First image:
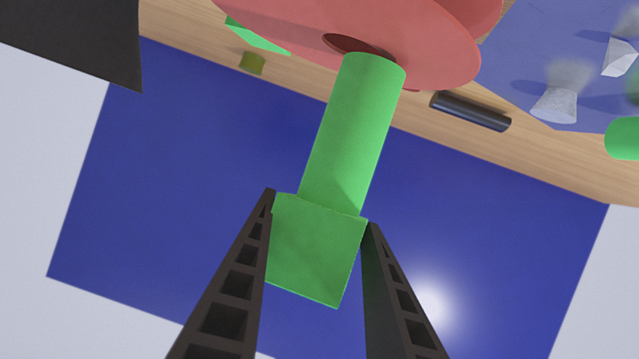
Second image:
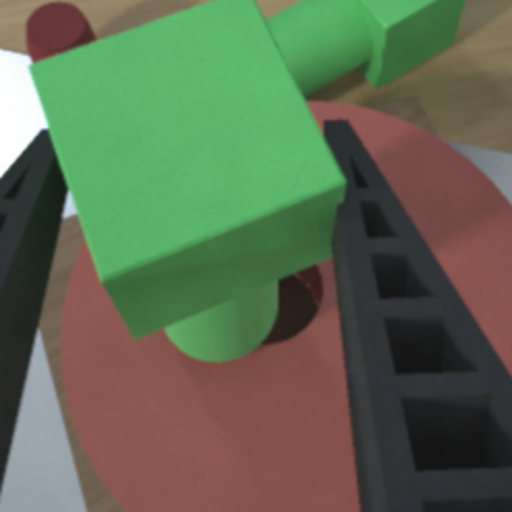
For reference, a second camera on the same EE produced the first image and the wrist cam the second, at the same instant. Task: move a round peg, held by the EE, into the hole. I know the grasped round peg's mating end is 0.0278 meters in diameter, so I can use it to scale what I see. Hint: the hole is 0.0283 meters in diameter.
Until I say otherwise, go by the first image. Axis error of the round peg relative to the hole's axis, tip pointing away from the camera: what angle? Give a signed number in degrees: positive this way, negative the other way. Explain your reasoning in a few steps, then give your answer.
If it were straight, the round peg would be seen about 75° from end-on
It's seen about 71° from end-on
Its tail end leans 75 - 71 = 4° towards the camera, so its tip points away from the camera
Answer: +4
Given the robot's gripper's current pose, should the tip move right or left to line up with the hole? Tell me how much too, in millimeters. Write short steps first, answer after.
Tip at (374,67), hole at (352,48)
Gap along the axis ≈ 5.0 mm
Pushed straight in, it lands at (378,56)
Its miss has a component of 27.1 px right
Scale that way ≈ 2.33 px/mm
Offset = 27.1 / 2.33 = 11.6 mm
Answer: Left, 11.6 mm
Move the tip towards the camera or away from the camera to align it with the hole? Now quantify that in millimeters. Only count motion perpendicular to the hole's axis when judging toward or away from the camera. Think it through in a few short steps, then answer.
The first image: tip at (374,67), hole at (352,48)
The second image: tip at (218,301), hole at (264,286)
Let g be the gap along the axis, d the offset away from the first image's camera, and s the offset to the right in the first image
s ≈ 11.7 mm
In the first image it looks 3.9 mm out along the axis: 0.96 g + 0.28 d - 0.01 s = 3.9
In the second image it looks -2.9 mm out along the axis: 0.34 g + 0.92 d - 0.2 s = -2.9
Solving: g = 4.9 mm, d = -2.4 mm
Answer: Away, 2.4 mm
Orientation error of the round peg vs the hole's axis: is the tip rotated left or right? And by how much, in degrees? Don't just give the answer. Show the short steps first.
Tip at (374,67)
50 mm back along its center line: (336,177)
If it were straight, that would be at (334,177)
The difference has a component of 2.4 px right
At about 2.33 px/mm, that's 2.4 / 2.33 = 1.0 mm
Its tail end leans asin(1.0 / 50) = 1° that way, so its tip points left
Answer: Left, 1°
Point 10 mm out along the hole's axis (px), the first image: (344,70)
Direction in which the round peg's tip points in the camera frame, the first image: [0.32, -0.95, 0.02]
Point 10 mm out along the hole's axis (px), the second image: (264,271)
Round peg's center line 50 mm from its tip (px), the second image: (203,229)
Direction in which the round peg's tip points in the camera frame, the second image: [-0.01, 0.49, 0.87]
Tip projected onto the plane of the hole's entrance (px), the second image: (219,308)
